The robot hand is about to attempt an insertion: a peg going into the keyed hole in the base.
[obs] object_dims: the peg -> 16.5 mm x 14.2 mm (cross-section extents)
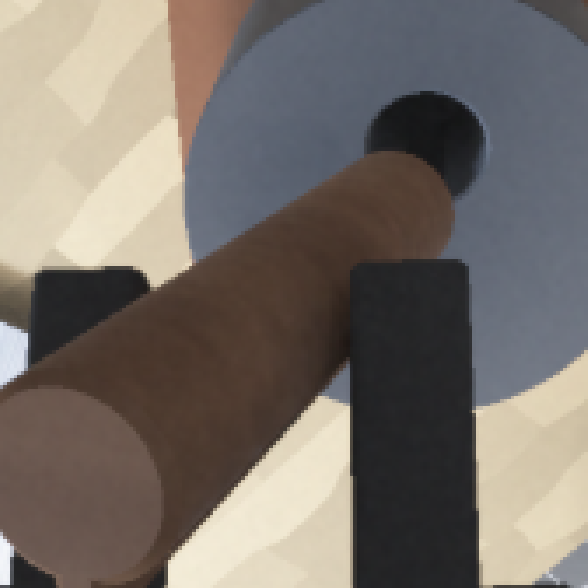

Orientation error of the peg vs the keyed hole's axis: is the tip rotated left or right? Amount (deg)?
13 deg right
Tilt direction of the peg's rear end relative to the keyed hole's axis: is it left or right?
left
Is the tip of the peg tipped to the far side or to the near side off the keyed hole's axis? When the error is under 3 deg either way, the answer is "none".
far side
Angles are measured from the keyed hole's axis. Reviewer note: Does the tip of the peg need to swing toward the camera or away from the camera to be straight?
The tip needs to swing 11° toward the camera.
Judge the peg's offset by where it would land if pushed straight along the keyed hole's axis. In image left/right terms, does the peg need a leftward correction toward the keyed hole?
No
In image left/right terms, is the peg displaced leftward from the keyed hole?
Yes
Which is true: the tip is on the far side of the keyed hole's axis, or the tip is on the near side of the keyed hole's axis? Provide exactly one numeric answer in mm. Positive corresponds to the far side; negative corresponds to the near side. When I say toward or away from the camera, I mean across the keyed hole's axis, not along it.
-0.7
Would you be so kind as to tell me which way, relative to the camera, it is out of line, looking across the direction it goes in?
Toward the camera
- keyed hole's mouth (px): (427, 149)
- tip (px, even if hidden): (393, 212)
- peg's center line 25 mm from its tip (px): (330, 265)
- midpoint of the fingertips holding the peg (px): (258, 300)
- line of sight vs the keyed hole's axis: 21 deg
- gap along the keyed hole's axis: 21.7 mm
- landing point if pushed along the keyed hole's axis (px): (395, 144)
